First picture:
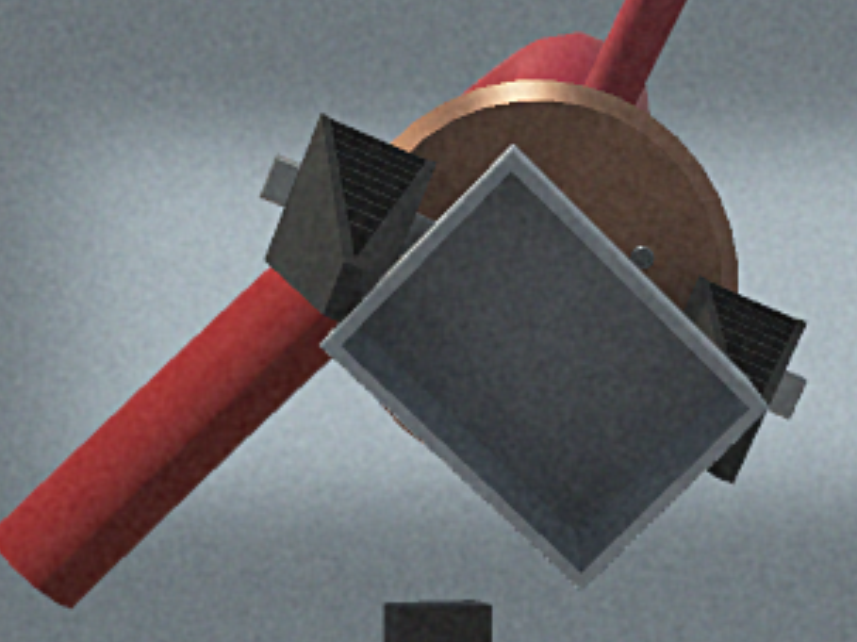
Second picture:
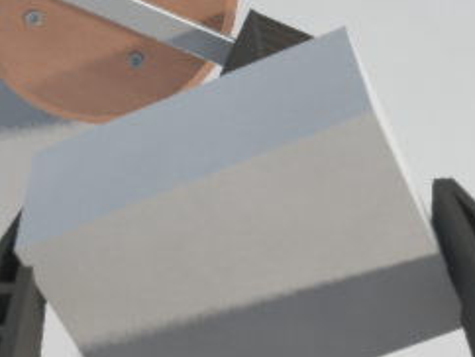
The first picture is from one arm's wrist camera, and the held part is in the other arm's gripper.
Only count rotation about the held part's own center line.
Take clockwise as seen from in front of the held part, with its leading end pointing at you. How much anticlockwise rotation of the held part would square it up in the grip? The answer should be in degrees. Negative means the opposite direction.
22

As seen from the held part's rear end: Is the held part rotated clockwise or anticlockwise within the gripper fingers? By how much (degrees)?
Anticlockwise, 22°

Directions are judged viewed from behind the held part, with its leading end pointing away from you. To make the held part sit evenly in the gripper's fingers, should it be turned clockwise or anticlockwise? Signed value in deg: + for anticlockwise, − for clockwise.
-22
